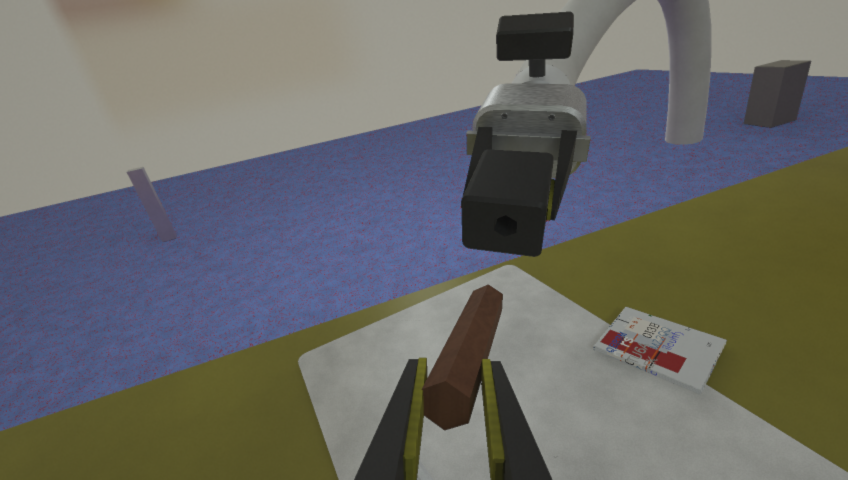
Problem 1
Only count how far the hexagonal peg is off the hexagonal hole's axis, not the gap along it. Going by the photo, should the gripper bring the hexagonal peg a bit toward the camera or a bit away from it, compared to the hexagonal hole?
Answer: A bit away from the camera, 9.8 mm.
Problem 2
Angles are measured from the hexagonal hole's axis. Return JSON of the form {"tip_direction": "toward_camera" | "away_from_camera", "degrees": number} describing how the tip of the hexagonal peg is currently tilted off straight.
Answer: {"tip_direction": "away_from_camera", "degrees": 23}
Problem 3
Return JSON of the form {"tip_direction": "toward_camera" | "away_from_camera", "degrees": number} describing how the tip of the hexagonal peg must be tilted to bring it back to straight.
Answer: {"tip_direction": "toward_camera", "degrees": 23}
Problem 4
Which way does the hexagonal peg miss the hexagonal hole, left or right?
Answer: right
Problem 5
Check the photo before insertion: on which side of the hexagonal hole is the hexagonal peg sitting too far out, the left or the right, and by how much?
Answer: The right, 1.0 mm
